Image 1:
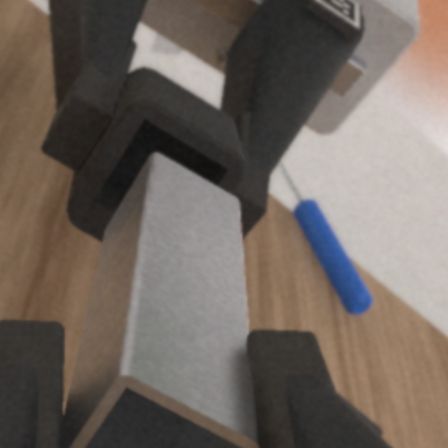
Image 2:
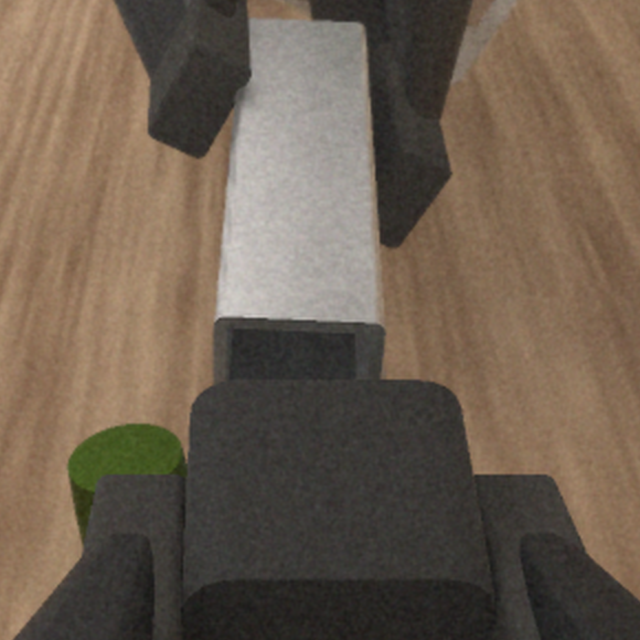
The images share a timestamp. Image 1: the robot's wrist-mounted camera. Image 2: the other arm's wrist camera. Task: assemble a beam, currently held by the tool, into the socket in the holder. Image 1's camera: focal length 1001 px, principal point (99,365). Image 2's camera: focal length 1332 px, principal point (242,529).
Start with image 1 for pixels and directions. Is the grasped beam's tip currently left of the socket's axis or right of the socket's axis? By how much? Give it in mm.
1.9 mm right
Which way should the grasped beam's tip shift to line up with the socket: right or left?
Left
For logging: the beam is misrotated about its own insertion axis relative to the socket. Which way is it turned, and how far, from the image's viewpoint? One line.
counterclockwise 2 degrees
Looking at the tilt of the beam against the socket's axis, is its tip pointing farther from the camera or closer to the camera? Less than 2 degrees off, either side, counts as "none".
none
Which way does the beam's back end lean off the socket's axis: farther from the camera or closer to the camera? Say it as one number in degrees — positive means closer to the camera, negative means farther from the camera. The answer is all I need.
0
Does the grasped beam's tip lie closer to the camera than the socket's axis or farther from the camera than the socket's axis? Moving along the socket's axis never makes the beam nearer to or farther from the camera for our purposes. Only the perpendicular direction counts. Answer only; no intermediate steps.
Farther
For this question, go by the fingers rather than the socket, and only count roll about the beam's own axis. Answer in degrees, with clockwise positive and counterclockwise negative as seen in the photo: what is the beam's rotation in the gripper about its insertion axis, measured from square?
+27°
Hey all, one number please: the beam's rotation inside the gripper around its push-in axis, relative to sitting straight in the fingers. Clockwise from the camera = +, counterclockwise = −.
27°
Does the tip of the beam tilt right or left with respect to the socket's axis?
Right
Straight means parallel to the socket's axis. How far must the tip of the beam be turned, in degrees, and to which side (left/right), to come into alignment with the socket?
3 degrees, left
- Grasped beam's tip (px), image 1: (171,217)
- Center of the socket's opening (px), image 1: (160,185)
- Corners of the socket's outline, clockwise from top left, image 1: (144,118), (228,169), (175,247), (93,200)
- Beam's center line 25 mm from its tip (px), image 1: (167,271)
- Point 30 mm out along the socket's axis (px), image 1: (162,241)
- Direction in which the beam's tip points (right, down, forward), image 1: [0.09, -0.50, 0.86]
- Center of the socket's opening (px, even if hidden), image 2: (321,471)
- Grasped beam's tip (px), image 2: (295,388)
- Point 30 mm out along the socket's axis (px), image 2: (311,311)
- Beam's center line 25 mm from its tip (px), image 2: (297,274)
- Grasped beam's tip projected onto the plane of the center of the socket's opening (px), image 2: (299,472)
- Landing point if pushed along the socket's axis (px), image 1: (170,191)
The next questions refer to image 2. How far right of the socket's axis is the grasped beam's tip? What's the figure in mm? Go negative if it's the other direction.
-2.5
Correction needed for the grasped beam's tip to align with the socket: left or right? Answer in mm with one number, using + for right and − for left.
+2.5
